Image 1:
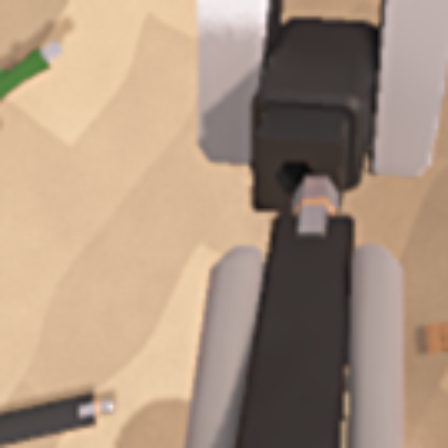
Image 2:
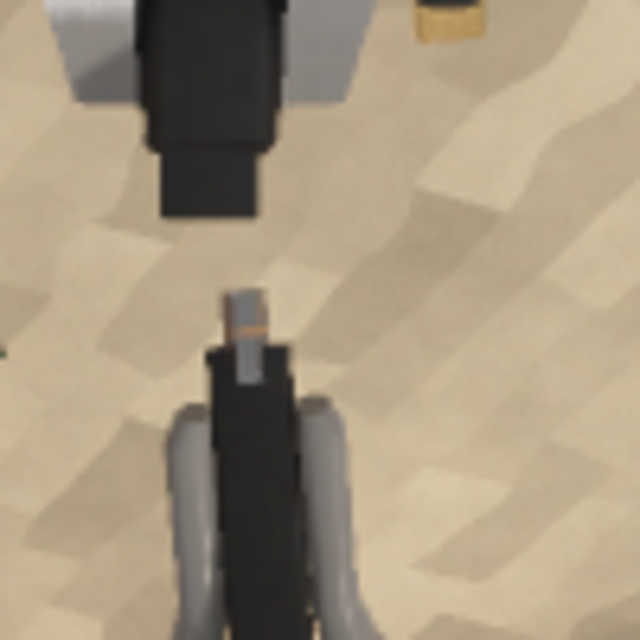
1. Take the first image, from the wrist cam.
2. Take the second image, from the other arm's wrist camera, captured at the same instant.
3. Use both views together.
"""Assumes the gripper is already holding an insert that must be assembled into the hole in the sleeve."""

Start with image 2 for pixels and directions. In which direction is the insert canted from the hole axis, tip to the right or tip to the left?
left
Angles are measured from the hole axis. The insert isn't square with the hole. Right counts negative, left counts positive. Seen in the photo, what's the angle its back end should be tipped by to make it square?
4.9°
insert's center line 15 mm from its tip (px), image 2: x=257, y=465
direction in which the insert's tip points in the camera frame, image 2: [-0.08, -1.00, 0.04]
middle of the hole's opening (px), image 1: x=295, y=177
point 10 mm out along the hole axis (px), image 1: x=276, y=241
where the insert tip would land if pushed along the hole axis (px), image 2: x=243, y=217
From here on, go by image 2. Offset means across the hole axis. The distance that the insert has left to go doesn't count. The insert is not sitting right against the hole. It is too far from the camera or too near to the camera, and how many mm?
Too near to the camera, by 2.6 mm.
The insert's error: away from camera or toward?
Toward the camera.
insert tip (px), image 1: x=317, y=193
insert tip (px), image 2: x=243, y=290
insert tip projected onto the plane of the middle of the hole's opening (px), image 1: x=327, y=155
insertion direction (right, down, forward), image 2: [0.01, -1.00, 0.09]
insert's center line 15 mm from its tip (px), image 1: x=304, y=310
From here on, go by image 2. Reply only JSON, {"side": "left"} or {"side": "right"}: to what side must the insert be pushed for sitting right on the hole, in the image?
{"side": "left"}
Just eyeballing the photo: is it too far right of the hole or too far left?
It's too far right.
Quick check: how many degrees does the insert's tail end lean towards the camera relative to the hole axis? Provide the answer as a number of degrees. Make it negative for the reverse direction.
-2.5
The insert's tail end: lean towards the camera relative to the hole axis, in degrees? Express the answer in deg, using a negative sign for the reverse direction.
-2.5
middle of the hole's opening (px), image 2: x=208, y=218
